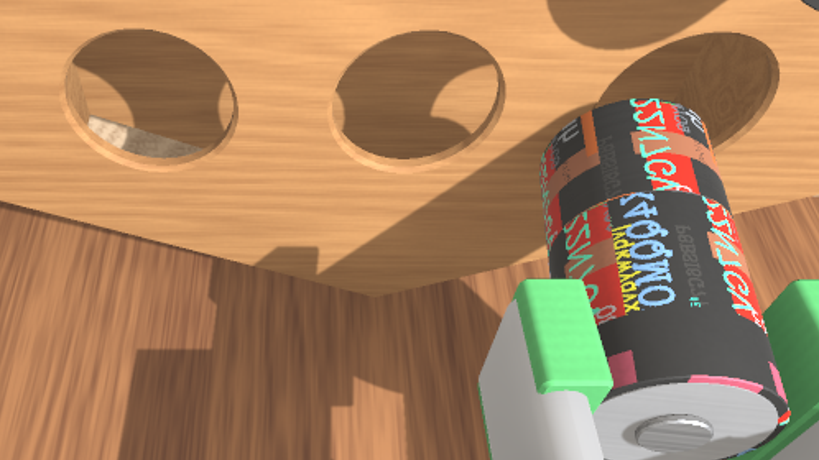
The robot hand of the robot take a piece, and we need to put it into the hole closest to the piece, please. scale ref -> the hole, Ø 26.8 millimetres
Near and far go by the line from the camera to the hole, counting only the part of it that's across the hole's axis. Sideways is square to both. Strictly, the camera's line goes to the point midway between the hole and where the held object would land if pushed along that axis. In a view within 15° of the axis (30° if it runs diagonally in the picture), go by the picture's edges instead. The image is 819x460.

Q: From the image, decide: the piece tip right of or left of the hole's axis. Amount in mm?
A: left, 10.5 mm
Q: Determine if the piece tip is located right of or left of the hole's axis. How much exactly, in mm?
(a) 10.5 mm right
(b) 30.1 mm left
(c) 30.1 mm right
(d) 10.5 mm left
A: d
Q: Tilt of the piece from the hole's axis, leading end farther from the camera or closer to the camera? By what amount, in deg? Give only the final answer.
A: farther, 4°
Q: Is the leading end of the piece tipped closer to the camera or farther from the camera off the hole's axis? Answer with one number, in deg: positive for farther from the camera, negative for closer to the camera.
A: 4
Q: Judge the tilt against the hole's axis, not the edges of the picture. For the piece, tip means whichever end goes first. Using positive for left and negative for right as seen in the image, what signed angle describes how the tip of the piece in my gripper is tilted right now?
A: -5°
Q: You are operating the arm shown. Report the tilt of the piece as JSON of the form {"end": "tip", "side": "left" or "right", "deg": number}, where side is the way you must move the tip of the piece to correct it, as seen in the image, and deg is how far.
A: {"end": "tip", "side": "left", "deg": 5}
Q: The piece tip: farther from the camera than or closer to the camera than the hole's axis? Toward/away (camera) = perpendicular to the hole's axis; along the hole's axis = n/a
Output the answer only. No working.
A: farther
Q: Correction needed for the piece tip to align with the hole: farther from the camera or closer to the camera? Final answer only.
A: closer
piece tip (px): (621, 160)
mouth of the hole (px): (679, 110)
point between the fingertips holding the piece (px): (646, 337)
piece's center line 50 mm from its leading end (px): (672, 429)
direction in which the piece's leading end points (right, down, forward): [0.11, -0.83, 0.55]
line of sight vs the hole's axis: 47°
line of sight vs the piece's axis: 45°
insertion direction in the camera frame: [0.00, -0.84, 0.55]
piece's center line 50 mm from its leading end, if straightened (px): (717, 432)
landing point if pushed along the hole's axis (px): (615, 145)
